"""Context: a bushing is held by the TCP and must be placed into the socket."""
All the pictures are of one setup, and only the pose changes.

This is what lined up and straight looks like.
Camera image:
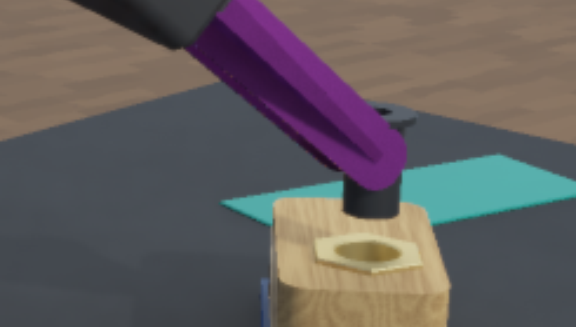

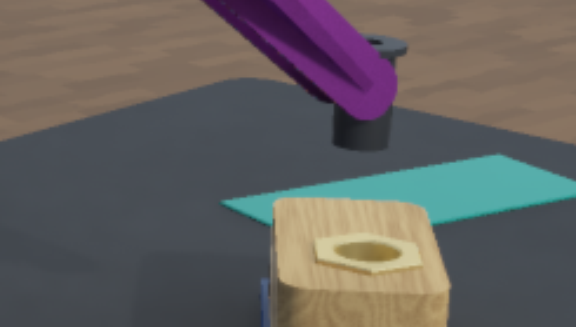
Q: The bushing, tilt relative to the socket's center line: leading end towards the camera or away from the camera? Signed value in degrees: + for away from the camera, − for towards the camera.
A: 0

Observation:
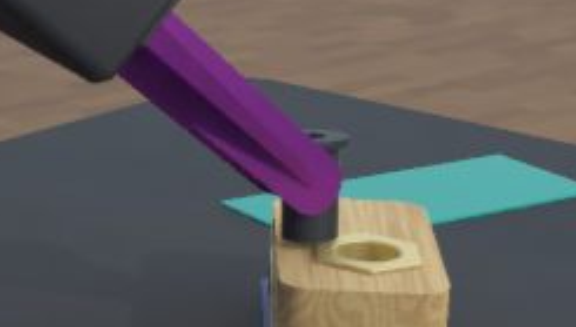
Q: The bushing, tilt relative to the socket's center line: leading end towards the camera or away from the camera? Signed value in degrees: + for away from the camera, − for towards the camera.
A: -5

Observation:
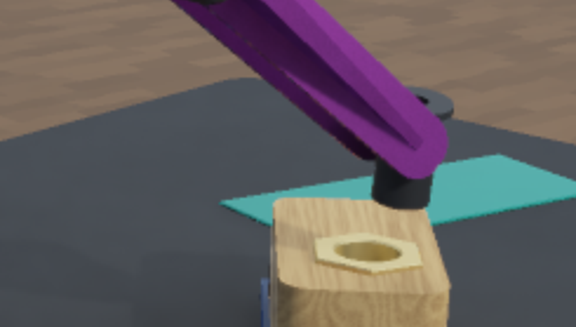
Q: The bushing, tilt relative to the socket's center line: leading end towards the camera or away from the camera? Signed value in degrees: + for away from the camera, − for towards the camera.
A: 6

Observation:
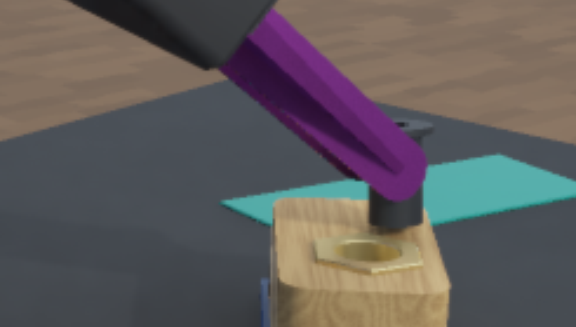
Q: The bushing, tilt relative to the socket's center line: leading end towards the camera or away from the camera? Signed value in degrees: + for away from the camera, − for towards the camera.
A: -6
